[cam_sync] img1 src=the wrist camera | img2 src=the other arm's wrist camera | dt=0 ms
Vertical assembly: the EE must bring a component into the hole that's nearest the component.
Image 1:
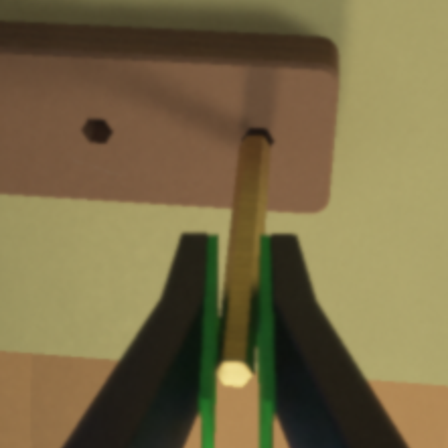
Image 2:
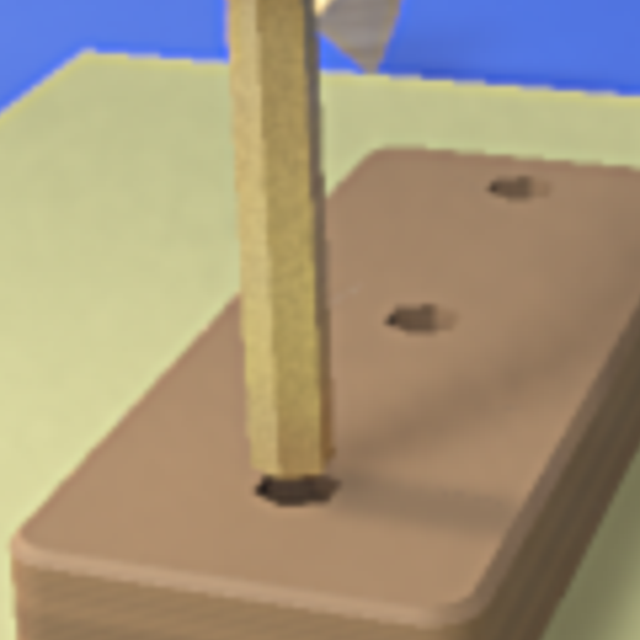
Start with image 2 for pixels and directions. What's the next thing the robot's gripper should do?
Move the component 0.5 mm closer to the camera. Then slide it straight in.
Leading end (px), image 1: (255, 146)
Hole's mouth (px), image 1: (257, 140)
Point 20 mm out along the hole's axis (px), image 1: (251, 203)
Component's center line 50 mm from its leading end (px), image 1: (237, 338)
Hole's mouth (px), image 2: (296, 487)
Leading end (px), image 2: (293, 464)
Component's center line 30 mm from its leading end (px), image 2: (273, 33)
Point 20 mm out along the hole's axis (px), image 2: (289, 209)
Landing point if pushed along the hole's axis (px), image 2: (293, 484)
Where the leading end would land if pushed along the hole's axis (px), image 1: (255, 142)
